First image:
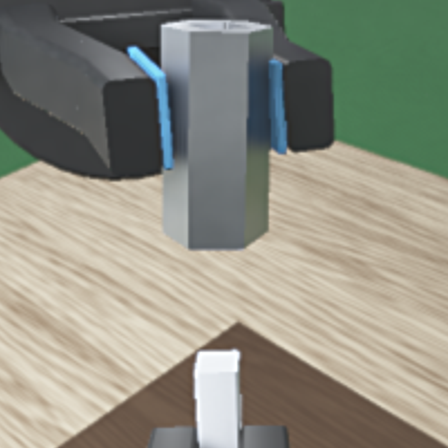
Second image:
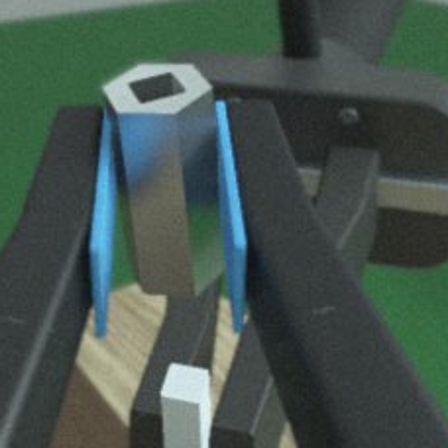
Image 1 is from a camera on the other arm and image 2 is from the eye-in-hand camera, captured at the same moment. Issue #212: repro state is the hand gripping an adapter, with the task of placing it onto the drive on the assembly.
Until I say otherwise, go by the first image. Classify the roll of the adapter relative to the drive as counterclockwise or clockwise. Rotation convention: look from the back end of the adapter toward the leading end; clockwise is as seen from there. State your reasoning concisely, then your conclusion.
Across its leading end, its midline runs from (174, 242) to (253, 225)
Matched to the drive, that would run from (169, 232) to (261, 235)
So it's rolled about 35° counterclockwise
=> Counterclockwise
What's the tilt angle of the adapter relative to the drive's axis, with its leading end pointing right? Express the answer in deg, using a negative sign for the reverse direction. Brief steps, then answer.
Leading end at (215, 233)
30 mm back along its center line: (217, 29)
If it were straight, that would be at (206, 29)
The difference has a component of 11.4 px right
At about 7.23 px/mm, that's 11.4 / 7.23 = 1.6 mm
Its back end leans asin(1.6 / 30) = 3° that way, so its leading end points left
=> -3
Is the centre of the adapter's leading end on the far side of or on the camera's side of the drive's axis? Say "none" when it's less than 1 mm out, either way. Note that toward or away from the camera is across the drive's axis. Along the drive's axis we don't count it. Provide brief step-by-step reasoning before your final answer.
The first image: leading end at (215, 233), drive at (217, 361)
The second image: leading end at (177, 265), drive at (185, 382)
Let g be the gap along the axis, d the offset away from the first image's camera, and s the offset to the right in the first image
s ≈ 0.6 mm
In the first image it looks 17.9 mm out along the axis: 0.87 g + 0.49 d = 17.9
In the second image it looks 15.9 mm out along the axis: 0.67 g - 0.73 d + 0.16 s = 15.9
Solving: g = 21.6 mm, d = -1.8 mm
=> Camera's side
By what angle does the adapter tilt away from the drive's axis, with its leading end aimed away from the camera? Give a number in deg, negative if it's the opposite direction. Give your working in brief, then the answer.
If it were straight, the adapter would be seen about 69° from end-on
It's seen about 69° from end-on
Its back end leans 69 - 69 = 0°
=> 0
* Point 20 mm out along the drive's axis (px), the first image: (211, 239)
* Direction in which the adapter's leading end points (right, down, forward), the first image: [-0.03, 0.98, 0.22]
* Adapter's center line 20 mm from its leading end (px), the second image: (164, 152)
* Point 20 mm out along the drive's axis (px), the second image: (179, 282)
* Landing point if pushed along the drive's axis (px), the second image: (183, 372)
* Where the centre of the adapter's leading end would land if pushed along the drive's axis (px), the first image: (221, 367)
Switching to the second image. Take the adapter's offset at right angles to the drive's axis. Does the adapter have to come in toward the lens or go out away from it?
in
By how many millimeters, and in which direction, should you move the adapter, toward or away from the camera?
2.0 mm toward the camera
